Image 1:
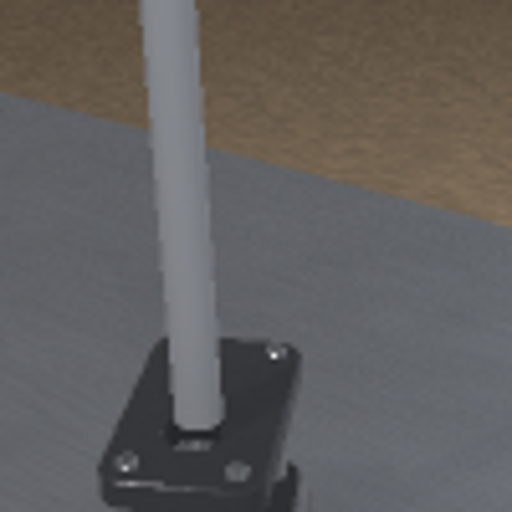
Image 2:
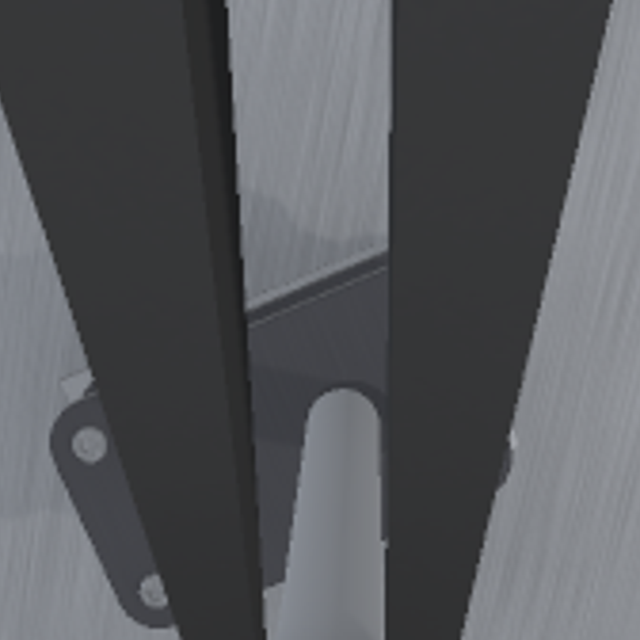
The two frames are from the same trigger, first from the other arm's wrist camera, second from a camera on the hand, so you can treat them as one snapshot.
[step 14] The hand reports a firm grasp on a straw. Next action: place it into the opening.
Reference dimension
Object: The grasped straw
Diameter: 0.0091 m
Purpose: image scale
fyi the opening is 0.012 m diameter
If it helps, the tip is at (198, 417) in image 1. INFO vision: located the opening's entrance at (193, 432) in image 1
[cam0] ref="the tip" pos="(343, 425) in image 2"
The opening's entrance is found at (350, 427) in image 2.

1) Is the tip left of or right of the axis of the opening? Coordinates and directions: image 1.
Right
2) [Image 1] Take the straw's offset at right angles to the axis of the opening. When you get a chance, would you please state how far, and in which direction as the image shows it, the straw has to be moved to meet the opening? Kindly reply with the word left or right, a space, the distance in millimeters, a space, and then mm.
left 1.1 mm
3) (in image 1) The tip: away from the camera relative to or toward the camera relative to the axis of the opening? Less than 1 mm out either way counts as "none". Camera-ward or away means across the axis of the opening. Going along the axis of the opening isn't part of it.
none
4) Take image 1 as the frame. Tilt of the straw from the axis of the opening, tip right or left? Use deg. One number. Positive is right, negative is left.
+2
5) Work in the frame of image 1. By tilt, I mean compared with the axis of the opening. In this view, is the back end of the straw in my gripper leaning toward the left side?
Yes
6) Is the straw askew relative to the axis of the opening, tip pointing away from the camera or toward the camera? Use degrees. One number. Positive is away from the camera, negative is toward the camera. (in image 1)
-1
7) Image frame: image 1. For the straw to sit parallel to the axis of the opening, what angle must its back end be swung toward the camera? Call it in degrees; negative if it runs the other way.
+1
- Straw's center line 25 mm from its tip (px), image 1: (190, 300)
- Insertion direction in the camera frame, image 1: [0.01, 0.88, 0.47]
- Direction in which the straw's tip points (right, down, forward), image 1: [0.05, 0.89, 0.45]
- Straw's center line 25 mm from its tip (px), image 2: (340, 465)
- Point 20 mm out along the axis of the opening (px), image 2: (348, 451)
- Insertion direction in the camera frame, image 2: [0.00, -0.35, 0.94]
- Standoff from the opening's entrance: 3.0 mm
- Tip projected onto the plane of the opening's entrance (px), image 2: (343, 421)
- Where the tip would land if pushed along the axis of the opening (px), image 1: (199, 431)
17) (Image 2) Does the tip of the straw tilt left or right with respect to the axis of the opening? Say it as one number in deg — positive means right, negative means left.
0
